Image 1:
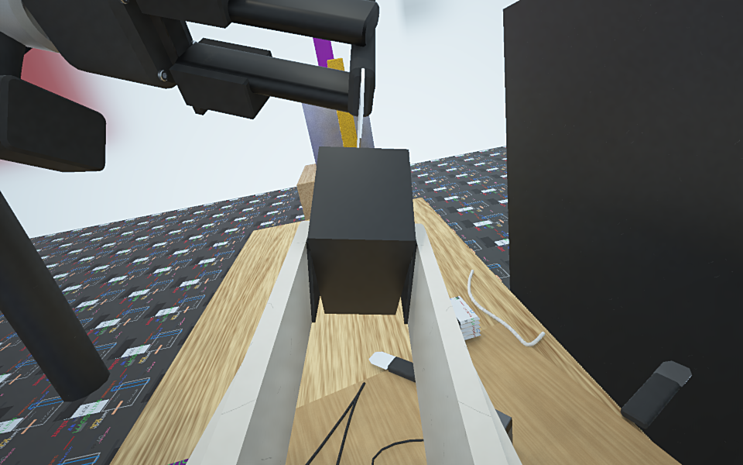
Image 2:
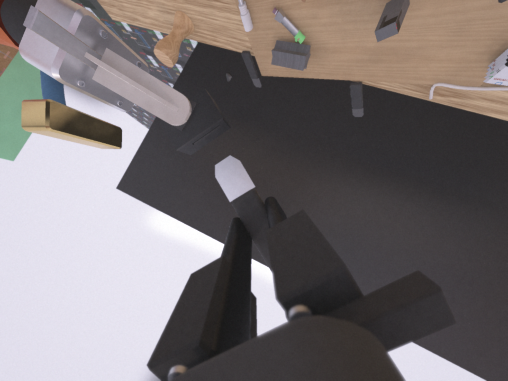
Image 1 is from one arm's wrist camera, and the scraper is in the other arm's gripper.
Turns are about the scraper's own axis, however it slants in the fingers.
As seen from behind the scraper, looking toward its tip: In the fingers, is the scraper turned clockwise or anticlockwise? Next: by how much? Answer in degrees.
3 degrees anticlockwise
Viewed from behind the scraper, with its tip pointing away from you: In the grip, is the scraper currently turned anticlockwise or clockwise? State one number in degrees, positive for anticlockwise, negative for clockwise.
3
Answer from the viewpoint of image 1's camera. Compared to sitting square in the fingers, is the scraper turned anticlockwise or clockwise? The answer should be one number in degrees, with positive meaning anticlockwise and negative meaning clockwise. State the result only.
-3
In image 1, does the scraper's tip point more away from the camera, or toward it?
Toward
